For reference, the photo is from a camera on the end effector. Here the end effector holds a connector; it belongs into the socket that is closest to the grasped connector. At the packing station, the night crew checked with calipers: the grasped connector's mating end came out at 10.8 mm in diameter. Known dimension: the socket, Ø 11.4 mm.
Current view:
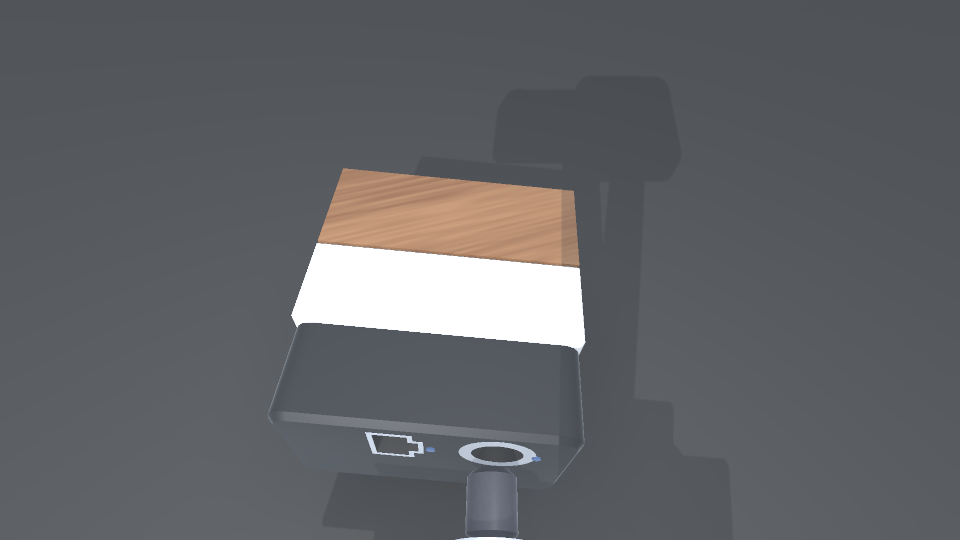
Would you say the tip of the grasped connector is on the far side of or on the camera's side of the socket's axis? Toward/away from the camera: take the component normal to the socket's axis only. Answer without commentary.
Far side
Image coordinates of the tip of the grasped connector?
[491, 470]
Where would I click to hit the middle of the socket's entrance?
[497, 454]
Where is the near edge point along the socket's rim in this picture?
[497, 446]
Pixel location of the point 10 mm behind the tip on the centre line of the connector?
[491, 521]
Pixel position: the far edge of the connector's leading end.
[491, 474]
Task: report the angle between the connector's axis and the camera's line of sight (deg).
76 degrees
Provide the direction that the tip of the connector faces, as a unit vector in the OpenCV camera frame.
[0.02, -0.80, 0.60]
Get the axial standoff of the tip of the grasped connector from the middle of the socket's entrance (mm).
2.6 mm
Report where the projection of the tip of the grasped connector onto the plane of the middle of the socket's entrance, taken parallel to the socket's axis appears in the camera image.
[492, 457]
